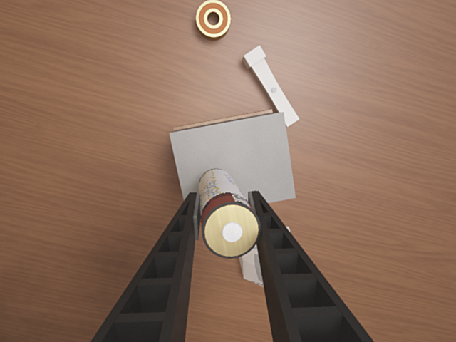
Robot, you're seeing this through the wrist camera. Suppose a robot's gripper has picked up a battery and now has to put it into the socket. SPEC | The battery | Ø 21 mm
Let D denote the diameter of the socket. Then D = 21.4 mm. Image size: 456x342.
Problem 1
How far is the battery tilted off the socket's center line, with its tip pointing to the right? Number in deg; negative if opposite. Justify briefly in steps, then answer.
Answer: Tip at (216, 186)
50 mm back along its center line: (225, 213)
If it were straight, that would be at (219, 214)
The difference has a component of 5.8 px to the right
At about 2.38 px/mm, that's 5.8 / 2.38 = 2.4 mm
Its rear end leans asin(2.4 / 50) = 3° that way, so its tip points to the left
Answer: -3
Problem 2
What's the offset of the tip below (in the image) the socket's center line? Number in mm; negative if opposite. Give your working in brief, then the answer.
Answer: Tip at (216, 186), socket at (215, 185)
Gap along the axis ≈ 10.7 mm
Pushed straight in, it lands at (215, 182)
Its miss has a component of 2.9 px toward the top of the picture
Scale that way ≈ 1.55 px/mm
Offset = 2.9 / 1.55 = 1.9 mm
Answer: -1.9
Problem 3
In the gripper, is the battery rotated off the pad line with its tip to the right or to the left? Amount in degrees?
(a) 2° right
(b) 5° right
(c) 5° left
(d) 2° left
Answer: c
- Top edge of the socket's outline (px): (215, 168)
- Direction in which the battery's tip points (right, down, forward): [-0.11, -0.17, 0.98]
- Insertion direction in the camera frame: [-0.06, -0.18, 0.98]
